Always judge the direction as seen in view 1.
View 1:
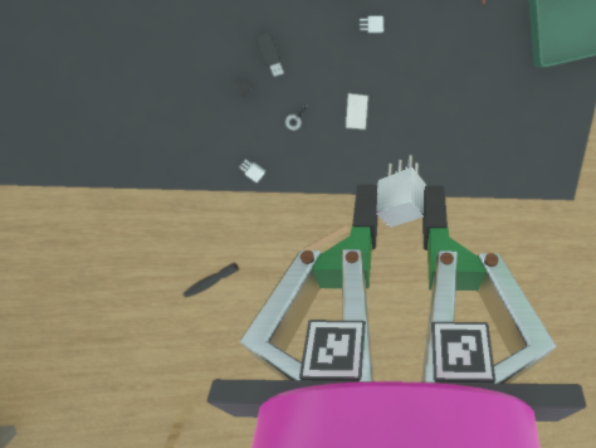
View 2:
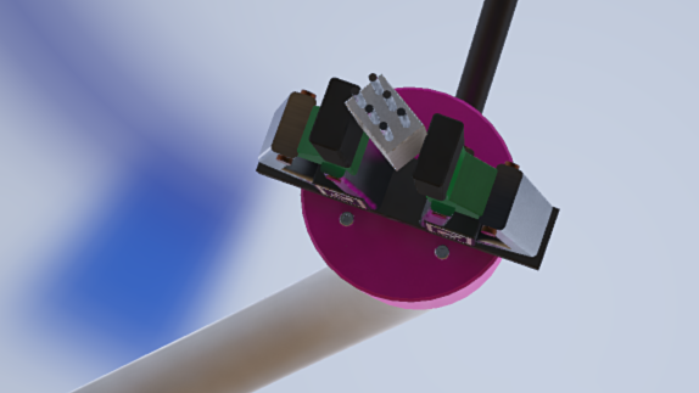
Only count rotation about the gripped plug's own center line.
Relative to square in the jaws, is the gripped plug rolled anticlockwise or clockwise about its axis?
Anticlockwise
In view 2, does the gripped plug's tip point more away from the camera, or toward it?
Toward
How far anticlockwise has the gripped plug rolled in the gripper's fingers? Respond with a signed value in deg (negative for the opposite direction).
31.9
